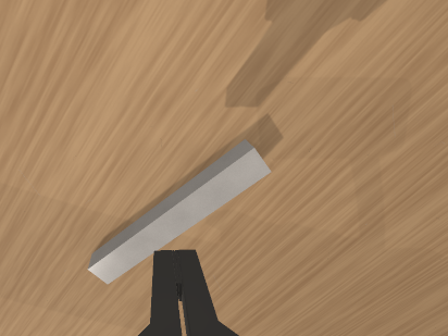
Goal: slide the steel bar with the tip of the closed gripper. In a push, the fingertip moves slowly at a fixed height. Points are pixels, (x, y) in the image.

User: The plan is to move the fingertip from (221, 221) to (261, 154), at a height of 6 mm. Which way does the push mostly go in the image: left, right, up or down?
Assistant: up

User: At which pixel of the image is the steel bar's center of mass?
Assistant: (170, 217)

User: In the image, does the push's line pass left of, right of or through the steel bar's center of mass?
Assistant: Right of it

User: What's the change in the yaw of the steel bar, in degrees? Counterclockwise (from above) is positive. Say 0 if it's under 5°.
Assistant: 10
